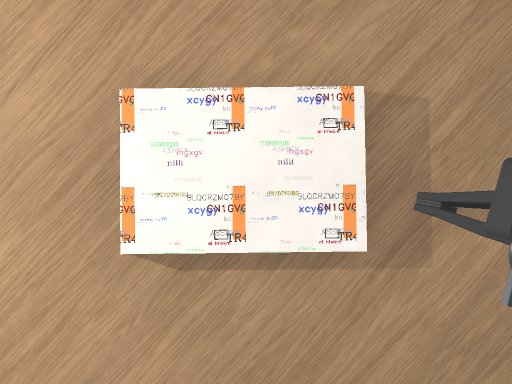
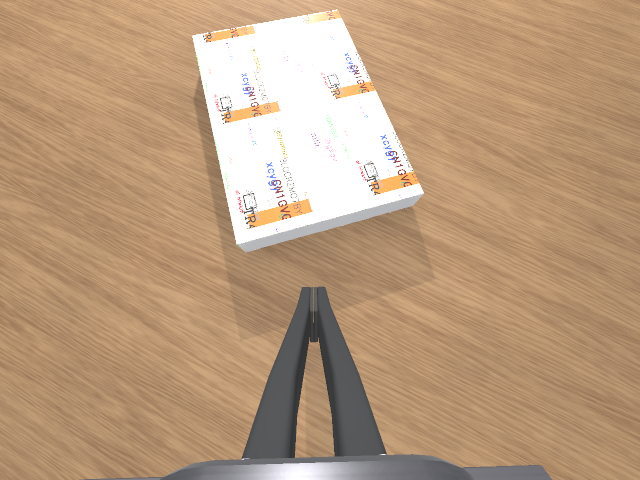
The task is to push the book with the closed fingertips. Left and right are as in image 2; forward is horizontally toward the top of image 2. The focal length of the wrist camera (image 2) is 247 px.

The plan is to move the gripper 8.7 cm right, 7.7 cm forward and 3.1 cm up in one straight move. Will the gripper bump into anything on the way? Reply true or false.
false
